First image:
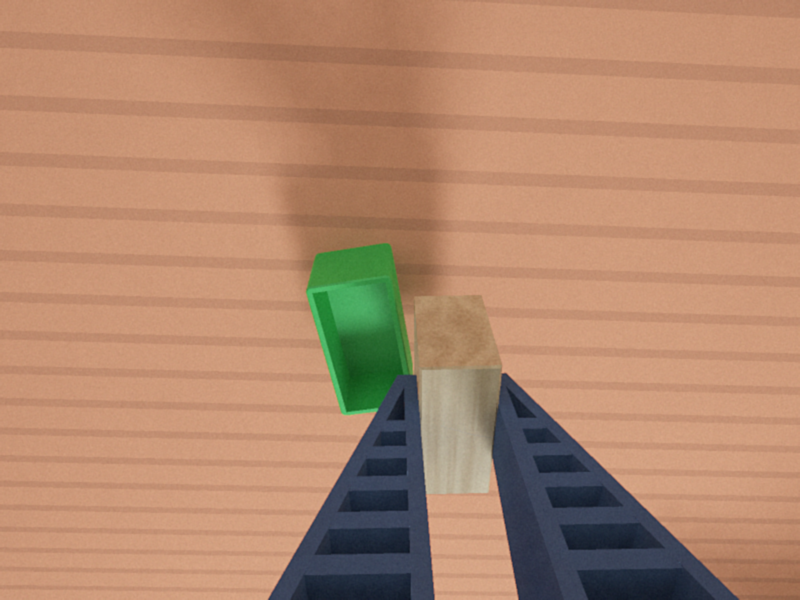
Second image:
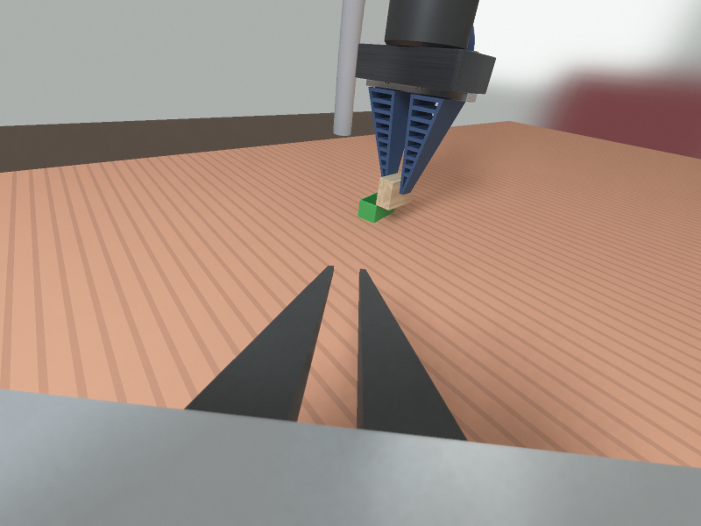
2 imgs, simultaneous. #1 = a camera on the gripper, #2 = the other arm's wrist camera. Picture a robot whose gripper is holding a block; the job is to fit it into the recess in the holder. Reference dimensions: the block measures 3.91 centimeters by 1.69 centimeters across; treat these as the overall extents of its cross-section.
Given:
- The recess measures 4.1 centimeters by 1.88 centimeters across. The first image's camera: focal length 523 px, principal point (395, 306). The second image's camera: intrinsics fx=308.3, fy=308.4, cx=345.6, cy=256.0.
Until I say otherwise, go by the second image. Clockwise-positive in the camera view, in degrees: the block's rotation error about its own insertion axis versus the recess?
8.1°
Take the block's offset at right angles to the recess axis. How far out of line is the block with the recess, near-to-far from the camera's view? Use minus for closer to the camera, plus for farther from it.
-13.9 mm
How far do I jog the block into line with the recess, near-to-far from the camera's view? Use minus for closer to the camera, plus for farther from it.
+13.9 mm
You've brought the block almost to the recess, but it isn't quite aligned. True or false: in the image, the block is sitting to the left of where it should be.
False
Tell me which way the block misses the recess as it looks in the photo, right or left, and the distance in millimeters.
Right, 17.0 millimeters
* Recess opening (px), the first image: (364, 352)
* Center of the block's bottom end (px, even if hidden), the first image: (445, 357)
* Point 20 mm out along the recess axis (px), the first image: (361, 402)
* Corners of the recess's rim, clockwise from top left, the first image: (312, 293), (385, 282), (409, 404), (346, 412)
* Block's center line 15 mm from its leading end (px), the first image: (450, 394)
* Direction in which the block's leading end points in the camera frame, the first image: [-0.01, -0.53, 0.85]
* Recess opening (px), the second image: (378, 197)
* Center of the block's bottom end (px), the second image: (393, 203)
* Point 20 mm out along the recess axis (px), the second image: (381, 180)
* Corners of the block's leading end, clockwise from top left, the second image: (376, 205), (399, 197), (410, 202), (388, 210)
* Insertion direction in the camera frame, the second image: [-0.08, 0.83, 0.54]
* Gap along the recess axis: 1.3 mm
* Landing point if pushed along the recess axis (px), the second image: (393, 204)
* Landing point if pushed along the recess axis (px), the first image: (444, 354)
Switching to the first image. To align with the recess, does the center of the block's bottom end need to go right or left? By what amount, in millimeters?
21.9 mm left
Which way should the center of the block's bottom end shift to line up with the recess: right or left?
Left
